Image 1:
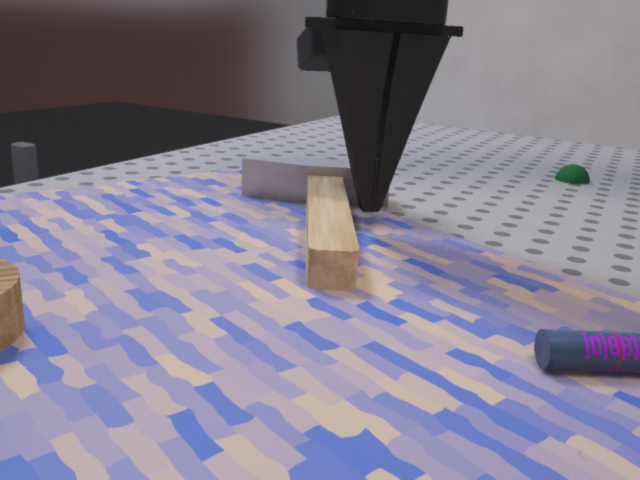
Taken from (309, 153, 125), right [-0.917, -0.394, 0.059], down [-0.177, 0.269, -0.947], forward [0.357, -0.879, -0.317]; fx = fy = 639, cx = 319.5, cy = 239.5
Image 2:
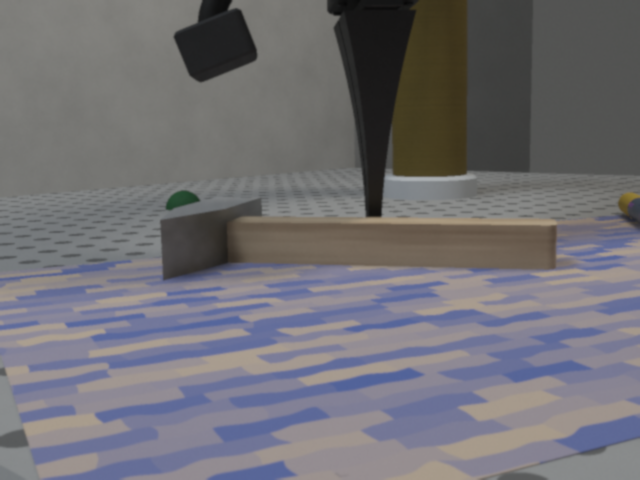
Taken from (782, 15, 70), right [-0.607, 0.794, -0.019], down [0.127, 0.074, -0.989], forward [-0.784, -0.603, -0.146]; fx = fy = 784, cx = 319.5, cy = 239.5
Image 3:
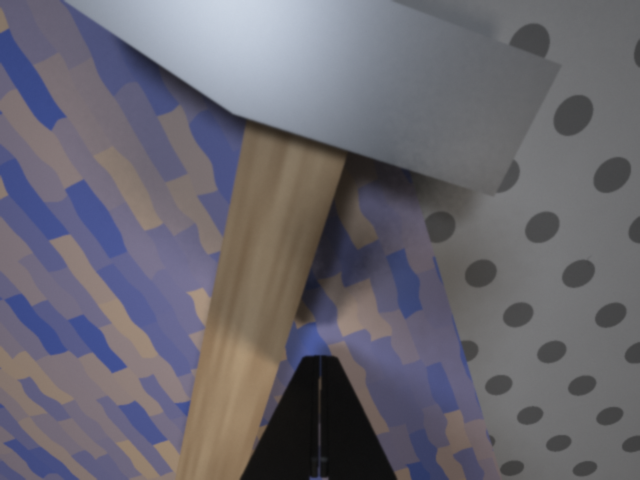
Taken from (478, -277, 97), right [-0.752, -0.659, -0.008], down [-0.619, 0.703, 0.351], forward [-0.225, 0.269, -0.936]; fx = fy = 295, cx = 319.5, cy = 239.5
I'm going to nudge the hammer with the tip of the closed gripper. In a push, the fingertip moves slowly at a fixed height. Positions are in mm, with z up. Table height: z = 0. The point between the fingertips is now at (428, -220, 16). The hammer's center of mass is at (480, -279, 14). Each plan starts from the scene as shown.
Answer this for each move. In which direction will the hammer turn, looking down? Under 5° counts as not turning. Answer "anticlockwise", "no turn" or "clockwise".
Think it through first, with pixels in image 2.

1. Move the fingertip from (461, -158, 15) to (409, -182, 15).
Center of mass: (227, 231)
Path: (445, 243) to (453, 227)
Looking along the push, its line passes 118 mm right of the center of mass.
Pushing on the right turns it counterclockwise.
Answer: anticlockwise

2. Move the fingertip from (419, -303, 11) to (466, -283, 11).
Center of mass: (227, 231)
Path: (270, 221) to (240, 232)
Looking along the push, its line passes 2 mm left of the center of mass.
That leaves almost no lever to turn it.
Answer: no turn
